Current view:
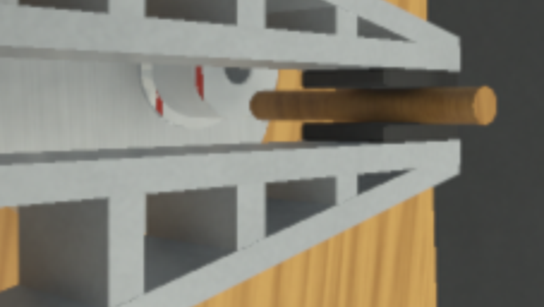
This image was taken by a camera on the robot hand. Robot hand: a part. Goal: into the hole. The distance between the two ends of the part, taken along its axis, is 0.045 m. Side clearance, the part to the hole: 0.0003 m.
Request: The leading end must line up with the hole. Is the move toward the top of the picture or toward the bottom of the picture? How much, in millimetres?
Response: 6 mm up

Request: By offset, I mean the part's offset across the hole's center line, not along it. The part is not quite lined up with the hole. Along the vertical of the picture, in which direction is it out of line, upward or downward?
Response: Downward

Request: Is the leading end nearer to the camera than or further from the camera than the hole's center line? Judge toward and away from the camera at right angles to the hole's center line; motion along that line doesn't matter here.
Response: nearer

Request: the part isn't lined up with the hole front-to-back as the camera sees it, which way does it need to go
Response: back, away from the camera
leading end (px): (261, 105)
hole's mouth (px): (238, 68)
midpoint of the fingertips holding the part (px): (415, 105)
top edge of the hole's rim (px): (238, 53)
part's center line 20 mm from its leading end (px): (350, 105)
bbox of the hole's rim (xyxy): [225, 53, 251, 84]
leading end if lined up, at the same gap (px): (292, 68)
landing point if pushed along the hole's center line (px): (208, 104)
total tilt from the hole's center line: 1.1°
